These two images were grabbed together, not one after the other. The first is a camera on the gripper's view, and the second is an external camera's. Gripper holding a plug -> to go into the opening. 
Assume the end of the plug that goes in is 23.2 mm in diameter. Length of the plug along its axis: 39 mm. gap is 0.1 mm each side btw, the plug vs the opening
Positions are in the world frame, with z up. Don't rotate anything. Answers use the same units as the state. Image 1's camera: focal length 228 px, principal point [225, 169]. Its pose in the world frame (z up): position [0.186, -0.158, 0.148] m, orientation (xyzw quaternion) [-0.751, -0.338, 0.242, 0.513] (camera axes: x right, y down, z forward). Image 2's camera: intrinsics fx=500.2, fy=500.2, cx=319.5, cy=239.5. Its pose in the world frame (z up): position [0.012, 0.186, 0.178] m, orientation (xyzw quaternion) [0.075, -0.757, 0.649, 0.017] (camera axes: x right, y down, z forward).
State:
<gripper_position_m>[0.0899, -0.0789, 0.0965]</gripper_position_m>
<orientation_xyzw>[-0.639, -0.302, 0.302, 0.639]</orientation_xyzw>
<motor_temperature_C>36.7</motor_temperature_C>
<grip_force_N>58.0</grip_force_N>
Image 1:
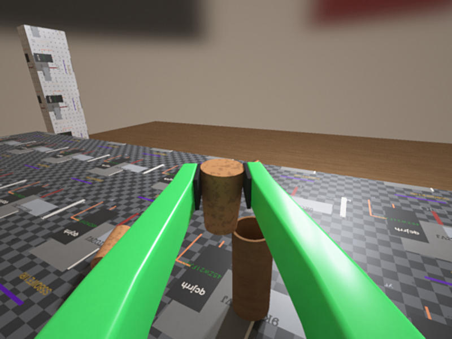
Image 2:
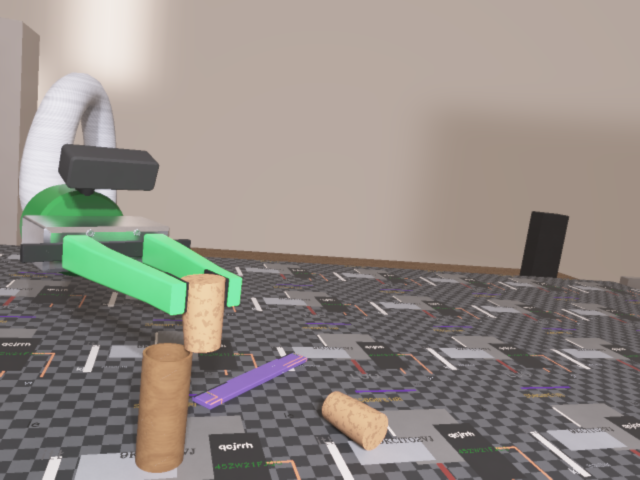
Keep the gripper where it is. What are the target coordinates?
[0.0899, -0.0789, 0.0965]
